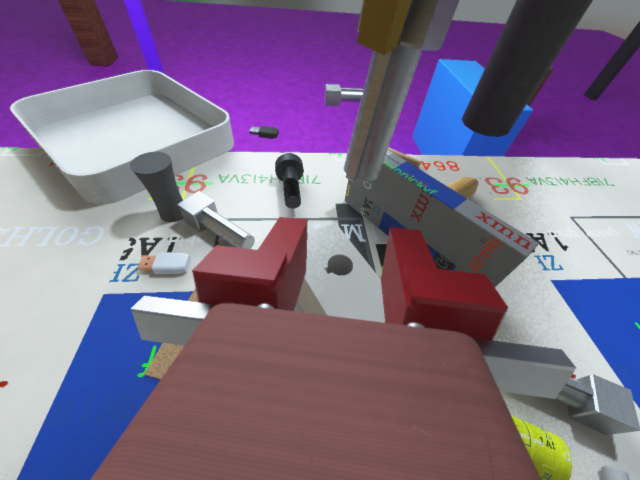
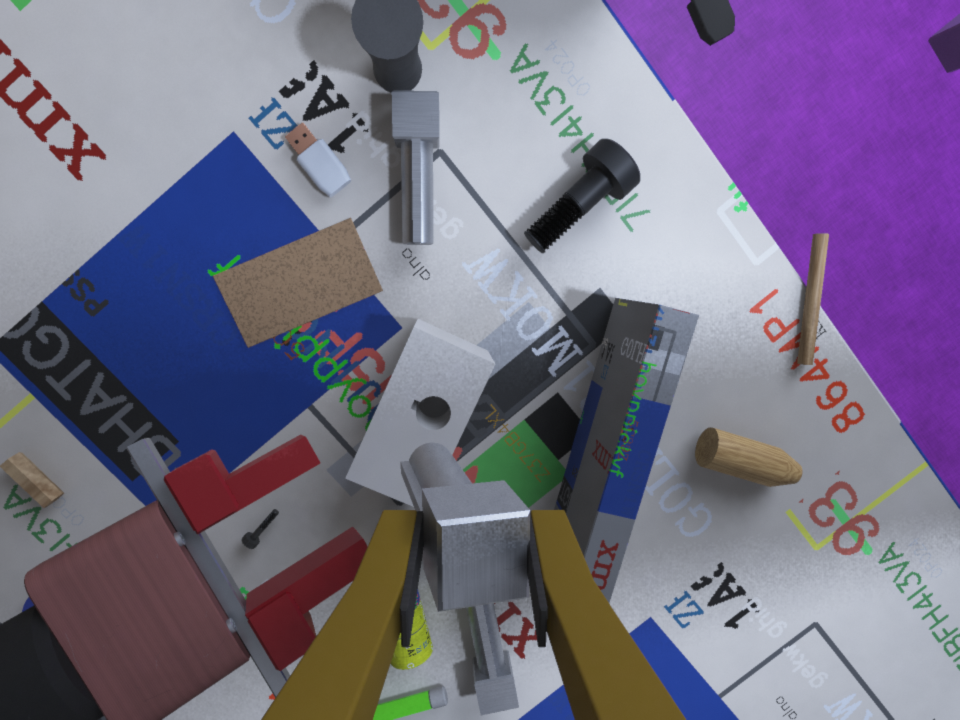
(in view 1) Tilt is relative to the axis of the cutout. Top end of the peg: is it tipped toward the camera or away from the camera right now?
away
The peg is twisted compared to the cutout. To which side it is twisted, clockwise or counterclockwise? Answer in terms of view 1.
Counterclockwise
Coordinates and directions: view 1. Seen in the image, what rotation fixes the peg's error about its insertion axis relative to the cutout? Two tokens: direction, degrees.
clockwise 25
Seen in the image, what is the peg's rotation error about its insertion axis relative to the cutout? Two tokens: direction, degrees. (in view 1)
anticlockwise 25
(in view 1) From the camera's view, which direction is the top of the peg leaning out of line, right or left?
Right
